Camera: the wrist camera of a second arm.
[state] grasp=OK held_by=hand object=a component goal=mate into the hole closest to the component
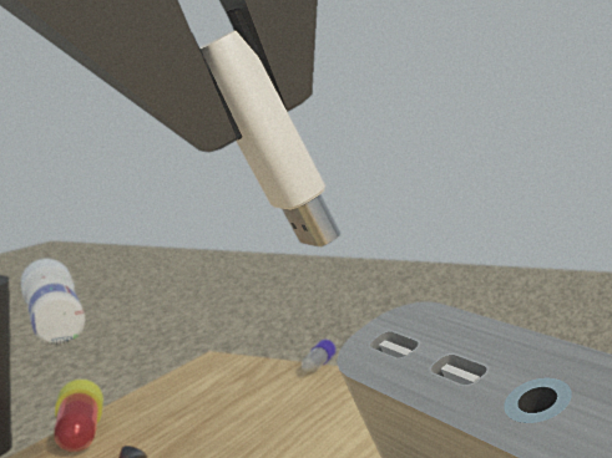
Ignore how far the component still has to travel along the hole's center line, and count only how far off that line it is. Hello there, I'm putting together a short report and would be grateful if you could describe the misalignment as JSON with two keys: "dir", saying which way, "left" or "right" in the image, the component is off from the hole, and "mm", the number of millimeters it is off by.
{"dir": "left", "mm": 5.0}

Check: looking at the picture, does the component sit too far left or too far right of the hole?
Too far left

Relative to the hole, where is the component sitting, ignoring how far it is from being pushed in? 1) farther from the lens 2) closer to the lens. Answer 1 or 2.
2

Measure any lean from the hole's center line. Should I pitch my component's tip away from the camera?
Yes.

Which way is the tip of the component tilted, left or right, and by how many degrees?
Right, 4 degrees

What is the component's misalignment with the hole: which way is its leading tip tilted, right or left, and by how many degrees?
Right, 4 degrees
